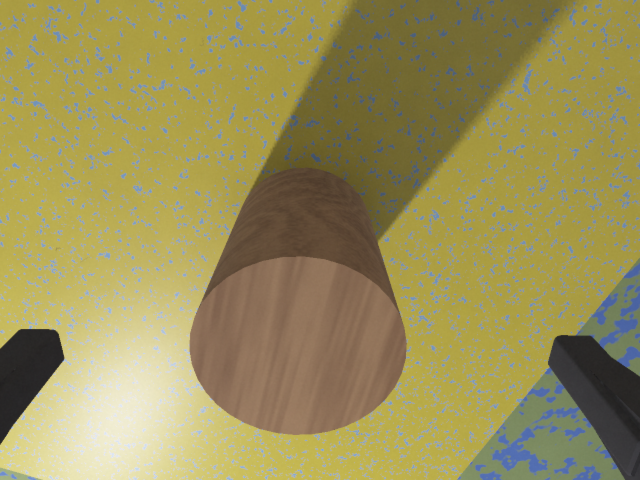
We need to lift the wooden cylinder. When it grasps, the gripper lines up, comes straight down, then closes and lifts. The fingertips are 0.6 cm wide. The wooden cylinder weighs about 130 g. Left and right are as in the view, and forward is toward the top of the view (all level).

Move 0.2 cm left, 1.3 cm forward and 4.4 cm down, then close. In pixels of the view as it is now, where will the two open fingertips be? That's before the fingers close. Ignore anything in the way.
(122, 217) and (483, 223)

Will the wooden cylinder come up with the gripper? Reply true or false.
false

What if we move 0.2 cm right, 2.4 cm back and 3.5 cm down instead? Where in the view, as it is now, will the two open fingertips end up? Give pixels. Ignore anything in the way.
(143, 340) and (489, 344)

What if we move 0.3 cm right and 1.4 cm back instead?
(87, 394) and (548, 398)
